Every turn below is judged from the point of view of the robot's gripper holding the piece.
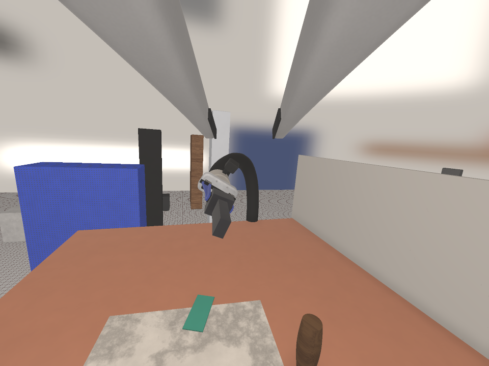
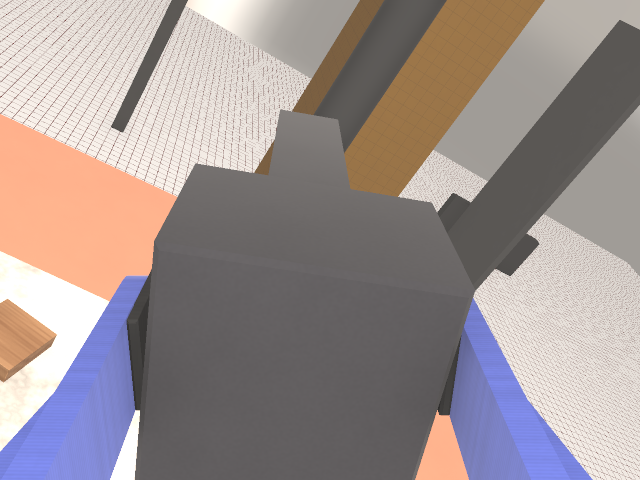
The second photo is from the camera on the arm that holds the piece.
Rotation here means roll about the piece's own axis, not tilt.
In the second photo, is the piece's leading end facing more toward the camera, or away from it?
away
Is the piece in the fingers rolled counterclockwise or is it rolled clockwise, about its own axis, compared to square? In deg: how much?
8° clockwise
